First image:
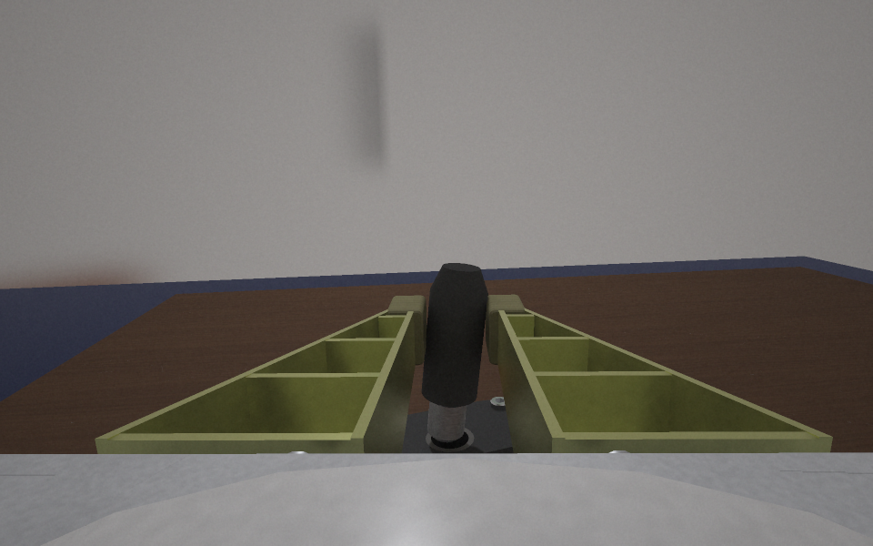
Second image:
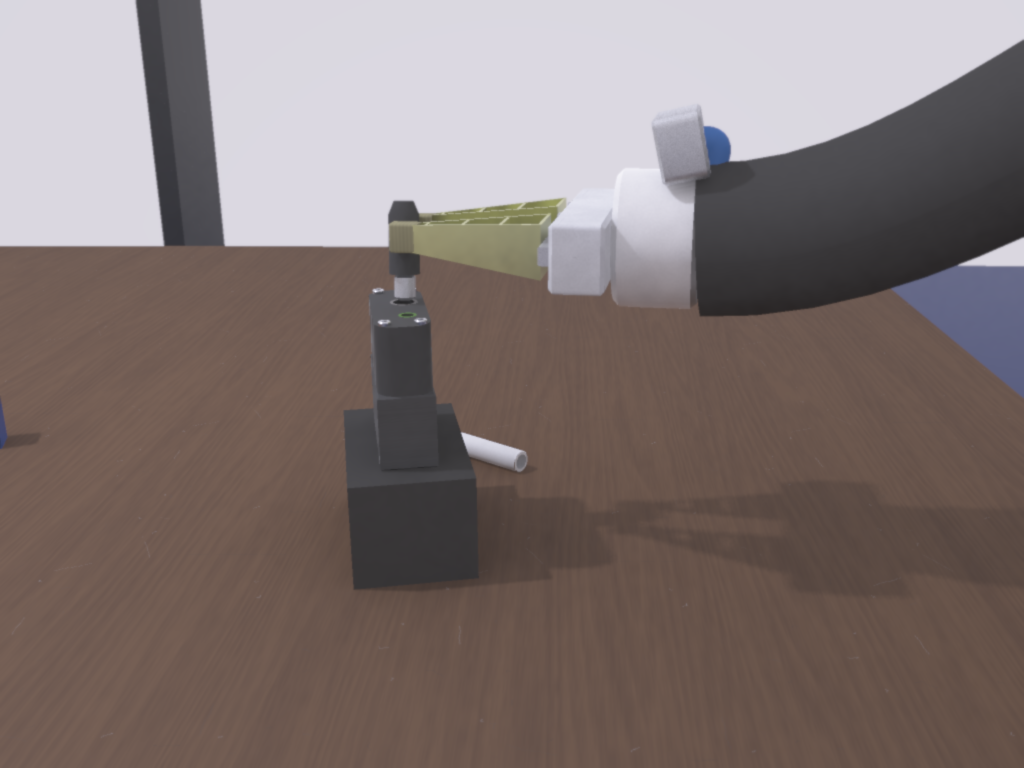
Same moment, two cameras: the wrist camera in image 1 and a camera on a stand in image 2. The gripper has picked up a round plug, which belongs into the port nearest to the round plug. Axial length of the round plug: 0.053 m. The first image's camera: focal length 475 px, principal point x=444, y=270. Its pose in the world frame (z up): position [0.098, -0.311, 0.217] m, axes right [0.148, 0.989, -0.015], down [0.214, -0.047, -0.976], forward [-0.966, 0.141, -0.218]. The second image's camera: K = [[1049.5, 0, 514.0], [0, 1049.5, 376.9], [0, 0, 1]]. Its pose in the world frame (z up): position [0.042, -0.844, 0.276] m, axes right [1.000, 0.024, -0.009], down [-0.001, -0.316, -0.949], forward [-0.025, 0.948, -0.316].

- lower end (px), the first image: x=445, y=435
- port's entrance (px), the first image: x=449, y=437
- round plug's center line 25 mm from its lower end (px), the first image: x=452, y=358
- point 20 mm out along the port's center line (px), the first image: x=449, y=378
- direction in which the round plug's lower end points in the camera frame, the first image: [-0.09, 0.97, 0.22]
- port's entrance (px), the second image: x=403, y=302
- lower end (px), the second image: x=405, y=299
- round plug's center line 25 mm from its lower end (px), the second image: x=404, y=253
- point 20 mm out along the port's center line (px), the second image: x=402, y=265
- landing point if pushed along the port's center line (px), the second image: x=405, y=302
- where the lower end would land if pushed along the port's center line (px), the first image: x=445, y=440

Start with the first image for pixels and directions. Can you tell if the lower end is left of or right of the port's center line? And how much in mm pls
1.4 mm left

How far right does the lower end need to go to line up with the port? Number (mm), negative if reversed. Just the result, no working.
+1.4

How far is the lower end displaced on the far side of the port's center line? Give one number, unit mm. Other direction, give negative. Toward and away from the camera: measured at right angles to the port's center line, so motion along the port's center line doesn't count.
-1.3

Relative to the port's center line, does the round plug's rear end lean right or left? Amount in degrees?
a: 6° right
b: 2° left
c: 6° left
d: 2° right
a

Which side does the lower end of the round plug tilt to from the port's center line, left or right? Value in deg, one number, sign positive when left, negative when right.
+6

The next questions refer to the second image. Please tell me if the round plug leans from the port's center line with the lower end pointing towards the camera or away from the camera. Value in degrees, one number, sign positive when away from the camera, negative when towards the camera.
-6

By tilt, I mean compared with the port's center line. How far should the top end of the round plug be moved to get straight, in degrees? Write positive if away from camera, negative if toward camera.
-6°
